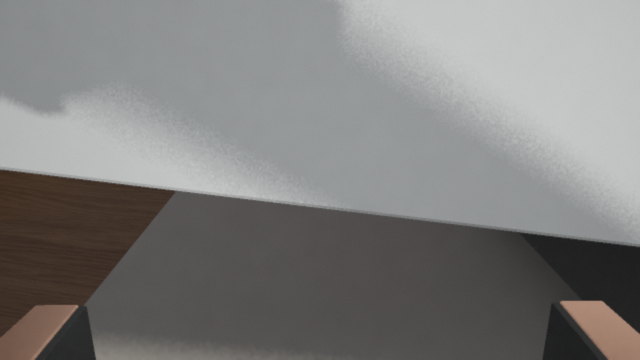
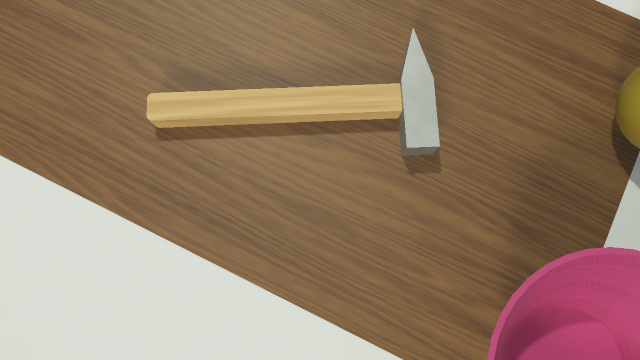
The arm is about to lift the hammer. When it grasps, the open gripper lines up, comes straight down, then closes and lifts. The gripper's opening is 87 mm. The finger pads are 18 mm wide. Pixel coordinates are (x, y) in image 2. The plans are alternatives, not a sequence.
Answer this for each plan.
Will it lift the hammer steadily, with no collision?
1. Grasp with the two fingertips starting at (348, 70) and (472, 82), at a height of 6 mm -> Yes
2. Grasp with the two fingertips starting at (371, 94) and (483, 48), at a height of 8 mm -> No
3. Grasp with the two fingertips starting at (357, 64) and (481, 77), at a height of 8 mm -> Yes
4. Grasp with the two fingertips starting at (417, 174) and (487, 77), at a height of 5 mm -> No
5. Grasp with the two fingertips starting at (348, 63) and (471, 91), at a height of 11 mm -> Yes
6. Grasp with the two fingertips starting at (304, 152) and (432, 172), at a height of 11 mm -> No
